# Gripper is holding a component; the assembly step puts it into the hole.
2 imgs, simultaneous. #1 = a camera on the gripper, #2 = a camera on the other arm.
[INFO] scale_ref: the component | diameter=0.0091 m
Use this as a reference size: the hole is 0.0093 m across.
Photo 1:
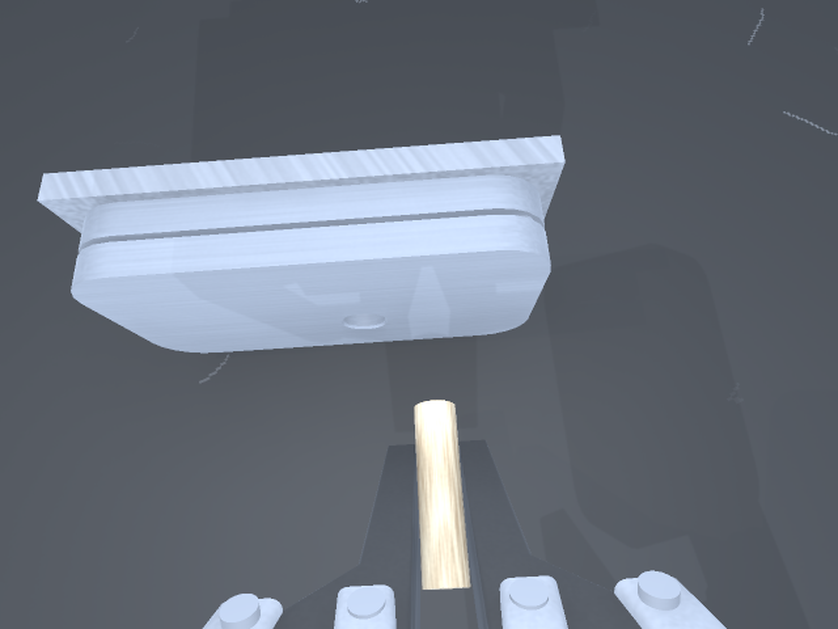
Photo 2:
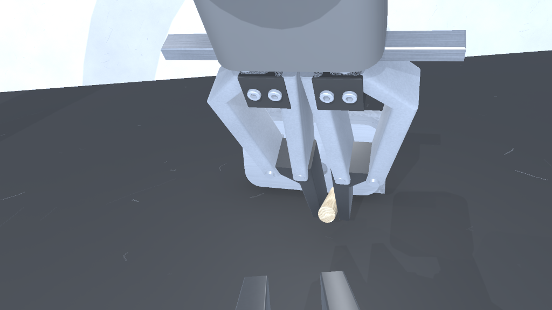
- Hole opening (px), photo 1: [364, 321]
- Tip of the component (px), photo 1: [434, 407]
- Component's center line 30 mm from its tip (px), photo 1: [444, 557]
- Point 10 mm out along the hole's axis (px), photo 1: [365, 365]
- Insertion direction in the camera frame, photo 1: [-0.05, -0.94, 0.35]
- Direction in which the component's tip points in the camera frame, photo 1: [-0.04, -0.87, 0.49]
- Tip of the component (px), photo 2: [337, 192]
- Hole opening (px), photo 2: [319, 169]
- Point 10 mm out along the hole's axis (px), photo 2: [316, 176]
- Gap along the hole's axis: 19.2 mm
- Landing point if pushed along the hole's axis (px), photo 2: [342, 178]
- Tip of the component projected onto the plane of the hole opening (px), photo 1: [429, 324]
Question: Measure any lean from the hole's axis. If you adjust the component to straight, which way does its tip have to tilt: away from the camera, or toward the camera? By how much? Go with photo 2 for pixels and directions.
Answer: Toward the camera, 9 degrees
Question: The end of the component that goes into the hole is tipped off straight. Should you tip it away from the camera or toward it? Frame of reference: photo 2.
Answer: toward
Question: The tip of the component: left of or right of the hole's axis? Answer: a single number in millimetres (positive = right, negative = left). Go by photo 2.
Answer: 15.3
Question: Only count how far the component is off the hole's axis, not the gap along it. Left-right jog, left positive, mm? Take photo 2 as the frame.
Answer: 15.3 mm
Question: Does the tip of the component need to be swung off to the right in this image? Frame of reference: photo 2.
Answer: No.
